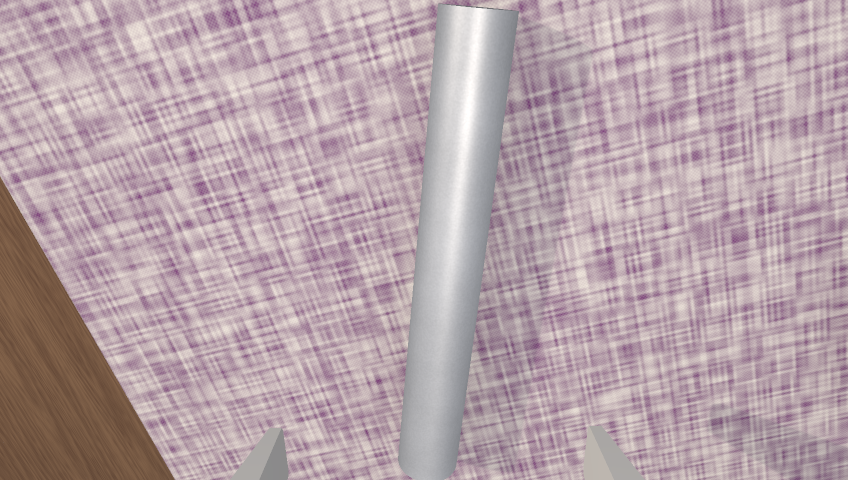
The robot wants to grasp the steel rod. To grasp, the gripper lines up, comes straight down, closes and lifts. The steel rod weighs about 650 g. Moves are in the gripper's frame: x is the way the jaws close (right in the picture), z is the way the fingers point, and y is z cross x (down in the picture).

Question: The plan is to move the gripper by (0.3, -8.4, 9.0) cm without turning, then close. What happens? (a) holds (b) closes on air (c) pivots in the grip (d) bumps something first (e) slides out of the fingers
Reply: c

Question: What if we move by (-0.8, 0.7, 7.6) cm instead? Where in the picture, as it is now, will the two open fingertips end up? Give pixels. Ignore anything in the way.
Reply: (315, 307) and (507, 305)

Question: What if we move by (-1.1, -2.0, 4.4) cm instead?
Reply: (272, 278) and (511, 275)

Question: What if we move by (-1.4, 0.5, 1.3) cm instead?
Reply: (243, 428) and (514, 426)
